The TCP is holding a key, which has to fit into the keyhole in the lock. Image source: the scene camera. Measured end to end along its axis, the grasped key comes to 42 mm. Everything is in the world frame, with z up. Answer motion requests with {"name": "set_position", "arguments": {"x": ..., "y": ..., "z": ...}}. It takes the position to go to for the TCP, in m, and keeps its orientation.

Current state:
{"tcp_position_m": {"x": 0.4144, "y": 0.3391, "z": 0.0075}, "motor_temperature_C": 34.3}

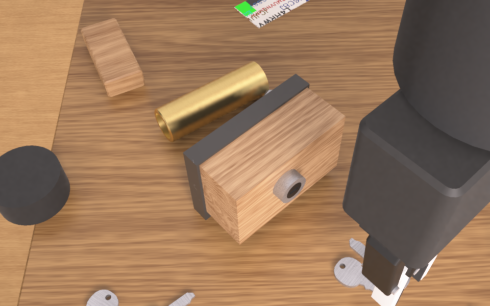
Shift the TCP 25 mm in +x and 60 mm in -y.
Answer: {"name": "set_position", "arguments": {"x": 0.4394, "y": 0.2791, "z": 0.0075}}
